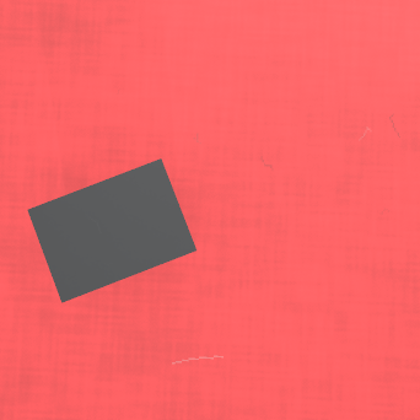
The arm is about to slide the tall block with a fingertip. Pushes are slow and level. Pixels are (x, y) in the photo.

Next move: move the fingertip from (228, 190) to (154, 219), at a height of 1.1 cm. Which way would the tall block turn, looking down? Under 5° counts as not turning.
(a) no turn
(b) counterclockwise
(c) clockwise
a
